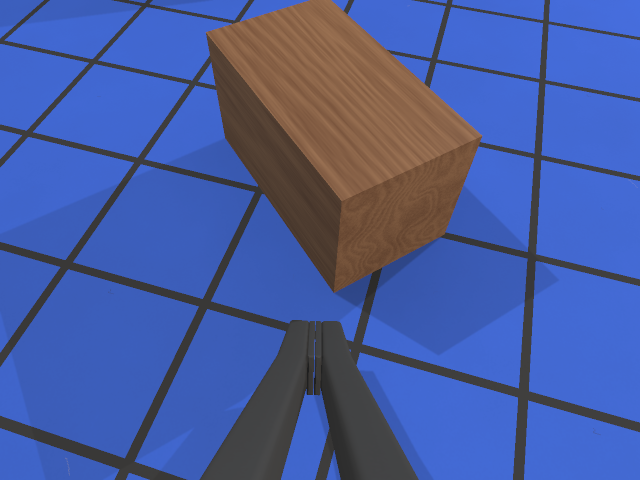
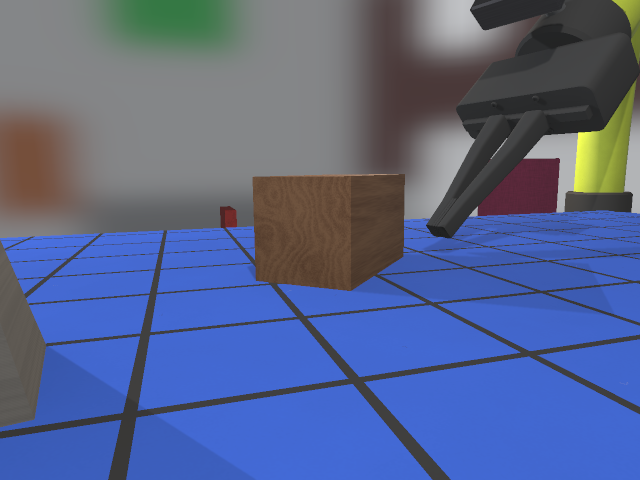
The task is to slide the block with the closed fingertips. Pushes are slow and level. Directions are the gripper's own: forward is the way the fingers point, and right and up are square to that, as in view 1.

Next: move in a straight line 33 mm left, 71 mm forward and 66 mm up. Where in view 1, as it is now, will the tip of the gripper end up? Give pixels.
(244, 127)

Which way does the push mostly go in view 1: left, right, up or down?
up

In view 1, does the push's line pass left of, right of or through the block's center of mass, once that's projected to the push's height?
Left of it

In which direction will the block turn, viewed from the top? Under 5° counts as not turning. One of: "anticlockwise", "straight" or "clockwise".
clockwise

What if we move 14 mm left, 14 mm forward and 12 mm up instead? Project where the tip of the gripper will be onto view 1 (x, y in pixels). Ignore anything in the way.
(276, 287)

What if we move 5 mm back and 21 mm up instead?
(316, 278)
